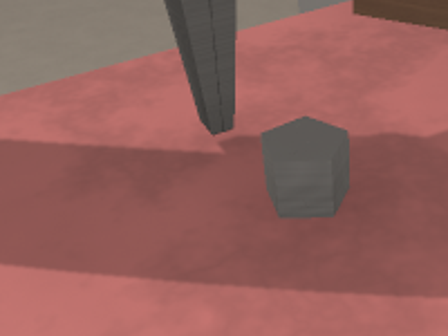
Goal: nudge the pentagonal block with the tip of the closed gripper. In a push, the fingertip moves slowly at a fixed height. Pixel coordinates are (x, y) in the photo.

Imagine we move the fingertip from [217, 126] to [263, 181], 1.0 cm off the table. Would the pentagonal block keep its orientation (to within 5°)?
No.
